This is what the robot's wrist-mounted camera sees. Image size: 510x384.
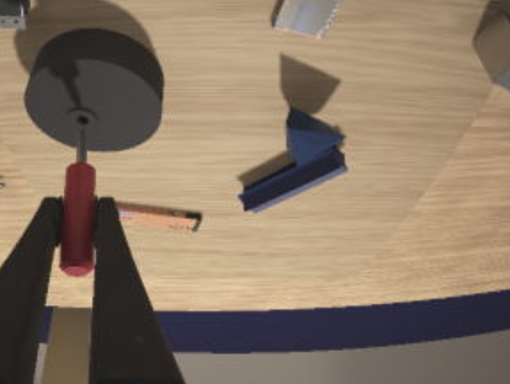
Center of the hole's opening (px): (82, 120)
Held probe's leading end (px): (83, 127)
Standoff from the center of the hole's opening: 5.9 mm
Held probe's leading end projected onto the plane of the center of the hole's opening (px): (85, 118)
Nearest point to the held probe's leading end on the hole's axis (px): (80, 130)
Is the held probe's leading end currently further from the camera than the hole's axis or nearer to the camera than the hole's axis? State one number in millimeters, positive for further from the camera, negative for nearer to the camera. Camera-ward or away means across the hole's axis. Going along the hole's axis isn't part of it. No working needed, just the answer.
-2.2
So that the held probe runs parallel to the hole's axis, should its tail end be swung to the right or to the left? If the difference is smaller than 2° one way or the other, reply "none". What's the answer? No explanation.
Left
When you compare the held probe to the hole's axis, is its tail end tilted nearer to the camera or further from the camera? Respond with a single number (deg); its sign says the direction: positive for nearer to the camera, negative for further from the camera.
7
